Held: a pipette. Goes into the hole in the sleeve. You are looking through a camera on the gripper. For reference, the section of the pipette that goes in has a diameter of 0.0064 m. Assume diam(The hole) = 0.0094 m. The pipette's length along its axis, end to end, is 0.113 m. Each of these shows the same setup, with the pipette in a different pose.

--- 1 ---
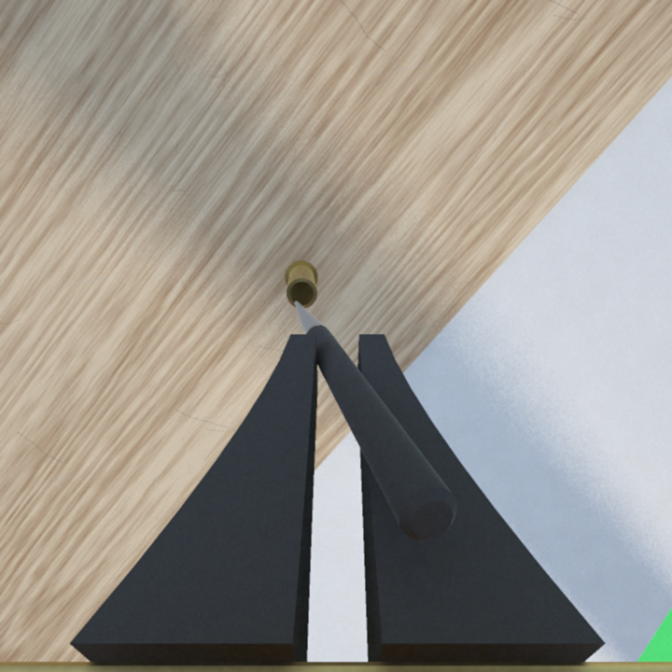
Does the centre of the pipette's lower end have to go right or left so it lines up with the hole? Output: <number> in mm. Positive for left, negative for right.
-1.9
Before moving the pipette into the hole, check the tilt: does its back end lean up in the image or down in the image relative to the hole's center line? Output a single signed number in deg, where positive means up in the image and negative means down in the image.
0
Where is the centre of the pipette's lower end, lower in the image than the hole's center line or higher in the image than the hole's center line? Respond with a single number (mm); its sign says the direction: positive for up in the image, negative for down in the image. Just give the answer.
0.8
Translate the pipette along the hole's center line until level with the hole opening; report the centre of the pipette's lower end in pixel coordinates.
(296, 291)

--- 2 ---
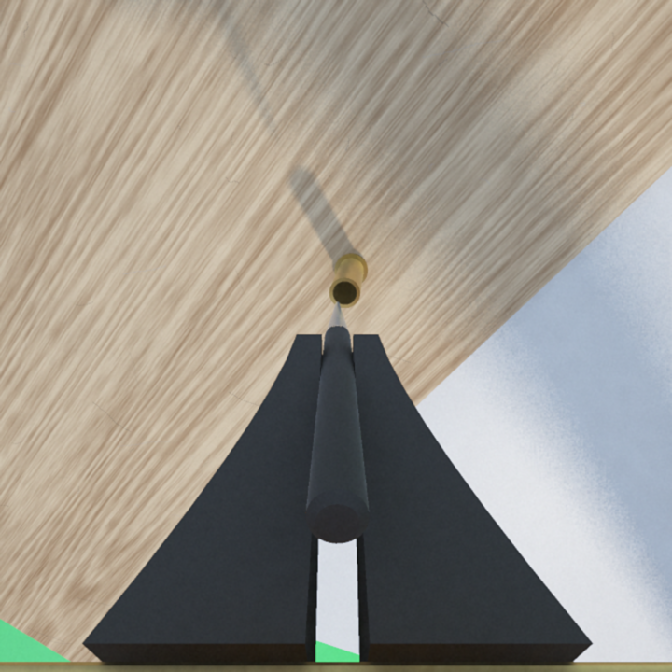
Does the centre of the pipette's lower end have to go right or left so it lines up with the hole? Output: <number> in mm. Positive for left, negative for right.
-1.2
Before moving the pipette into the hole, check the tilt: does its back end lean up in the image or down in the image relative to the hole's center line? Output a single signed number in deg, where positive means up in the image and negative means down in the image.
4
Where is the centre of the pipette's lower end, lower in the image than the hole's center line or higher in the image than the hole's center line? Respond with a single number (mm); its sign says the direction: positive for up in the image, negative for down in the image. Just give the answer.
1.0
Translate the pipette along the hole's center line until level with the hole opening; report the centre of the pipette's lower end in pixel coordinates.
(341, 290)

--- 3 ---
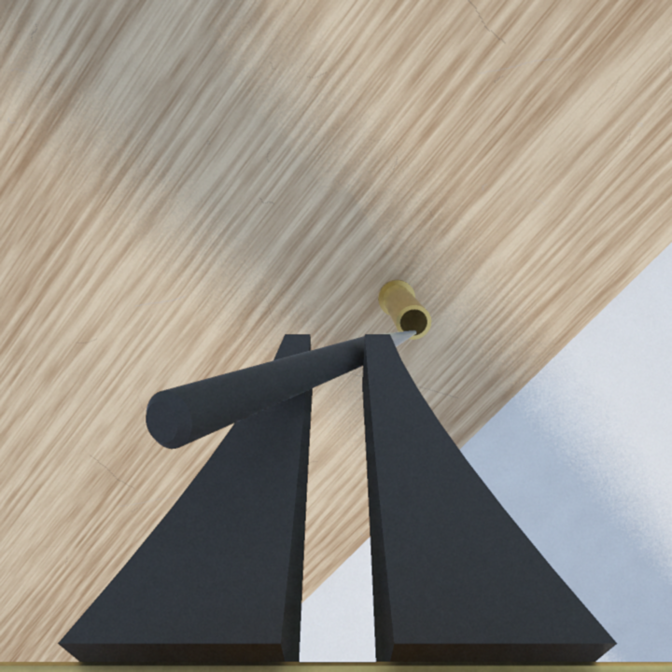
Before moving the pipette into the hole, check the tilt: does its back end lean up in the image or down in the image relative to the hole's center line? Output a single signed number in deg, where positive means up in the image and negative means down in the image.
9
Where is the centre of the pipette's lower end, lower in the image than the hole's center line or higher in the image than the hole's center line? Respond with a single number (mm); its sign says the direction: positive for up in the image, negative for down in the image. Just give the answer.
-2.9
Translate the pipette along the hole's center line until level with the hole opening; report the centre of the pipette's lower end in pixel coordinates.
(413, 330)
